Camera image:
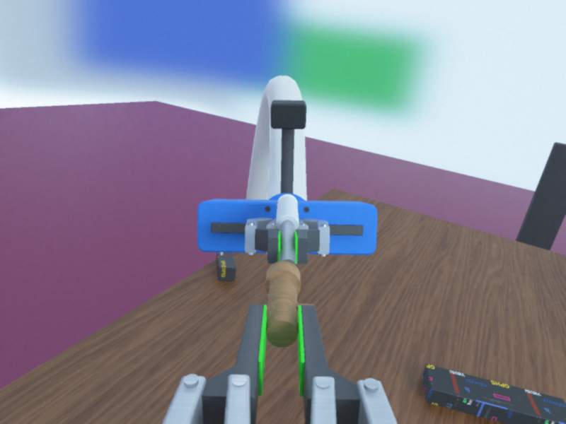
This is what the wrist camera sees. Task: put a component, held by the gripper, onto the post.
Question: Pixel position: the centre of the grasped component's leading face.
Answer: (283, 276)
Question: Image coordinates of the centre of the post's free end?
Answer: (287, 266)
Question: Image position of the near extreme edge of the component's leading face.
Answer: (283, 260)
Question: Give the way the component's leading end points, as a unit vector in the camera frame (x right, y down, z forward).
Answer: [0.02, -0.33, 0.94]
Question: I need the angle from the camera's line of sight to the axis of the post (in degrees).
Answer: 27
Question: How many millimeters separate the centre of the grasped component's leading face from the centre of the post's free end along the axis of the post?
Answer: 11 mm
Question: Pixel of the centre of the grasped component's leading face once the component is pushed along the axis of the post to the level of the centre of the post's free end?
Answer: (283, 266)
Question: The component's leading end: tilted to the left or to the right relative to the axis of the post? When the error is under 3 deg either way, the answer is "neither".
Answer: neither
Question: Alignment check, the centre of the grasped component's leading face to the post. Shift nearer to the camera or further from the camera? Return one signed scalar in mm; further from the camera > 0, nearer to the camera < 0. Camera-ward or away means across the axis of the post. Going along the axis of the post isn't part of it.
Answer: 0
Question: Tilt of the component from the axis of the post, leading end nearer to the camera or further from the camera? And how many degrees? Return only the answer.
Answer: 0 deg
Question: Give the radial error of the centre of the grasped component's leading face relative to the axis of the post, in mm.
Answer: 2
